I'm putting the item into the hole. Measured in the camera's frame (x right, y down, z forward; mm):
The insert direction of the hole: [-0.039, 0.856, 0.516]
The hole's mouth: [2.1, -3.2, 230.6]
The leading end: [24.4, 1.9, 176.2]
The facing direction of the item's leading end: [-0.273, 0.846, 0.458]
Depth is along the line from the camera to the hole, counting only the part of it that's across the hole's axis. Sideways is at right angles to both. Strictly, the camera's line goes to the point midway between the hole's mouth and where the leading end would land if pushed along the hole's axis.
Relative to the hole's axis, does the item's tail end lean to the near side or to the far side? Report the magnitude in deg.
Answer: 4° to the far side
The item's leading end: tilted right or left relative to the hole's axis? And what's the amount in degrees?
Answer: 13° left
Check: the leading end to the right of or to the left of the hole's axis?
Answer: Right
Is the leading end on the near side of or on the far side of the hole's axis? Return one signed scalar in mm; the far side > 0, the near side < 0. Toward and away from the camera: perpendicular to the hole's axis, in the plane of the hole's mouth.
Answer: -47
